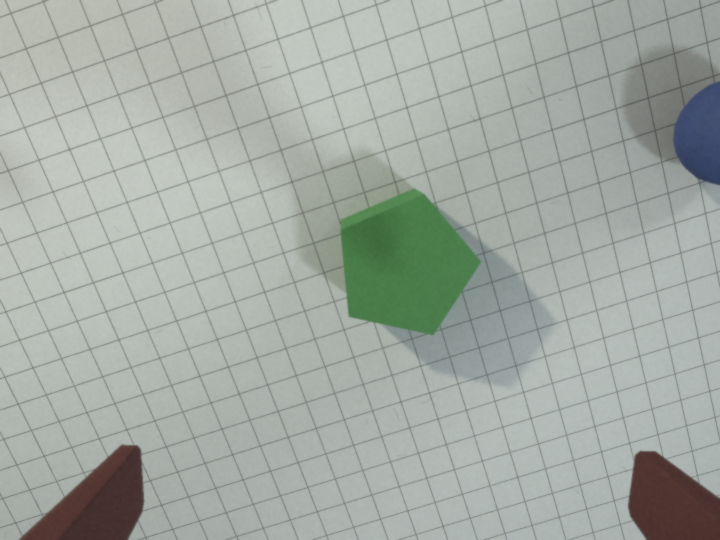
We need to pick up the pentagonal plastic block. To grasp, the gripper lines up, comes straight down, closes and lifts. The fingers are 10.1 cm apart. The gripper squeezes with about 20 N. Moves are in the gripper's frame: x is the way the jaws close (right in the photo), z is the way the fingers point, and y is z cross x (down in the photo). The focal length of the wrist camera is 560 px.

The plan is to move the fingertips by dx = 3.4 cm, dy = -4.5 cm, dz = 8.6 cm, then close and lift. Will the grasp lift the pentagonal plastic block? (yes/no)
yes
